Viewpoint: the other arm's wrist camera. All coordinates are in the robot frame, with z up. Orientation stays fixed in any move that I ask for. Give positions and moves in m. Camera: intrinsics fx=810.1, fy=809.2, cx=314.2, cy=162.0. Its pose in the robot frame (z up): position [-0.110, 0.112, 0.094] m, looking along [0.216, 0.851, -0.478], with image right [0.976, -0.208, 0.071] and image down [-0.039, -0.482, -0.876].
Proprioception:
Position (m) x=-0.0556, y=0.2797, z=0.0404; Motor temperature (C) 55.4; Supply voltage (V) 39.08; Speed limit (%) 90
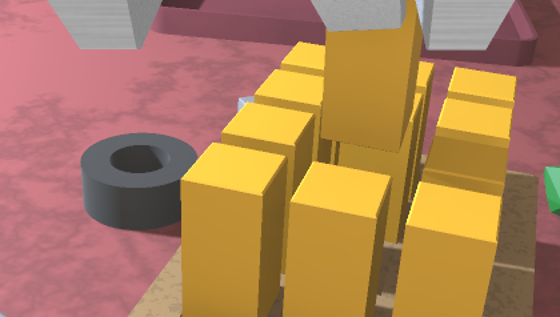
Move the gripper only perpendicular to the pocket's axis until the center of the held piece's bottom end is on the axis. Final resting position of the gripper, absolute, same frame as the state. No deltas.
x=-0.0556, y=0.2797, z=0.0404
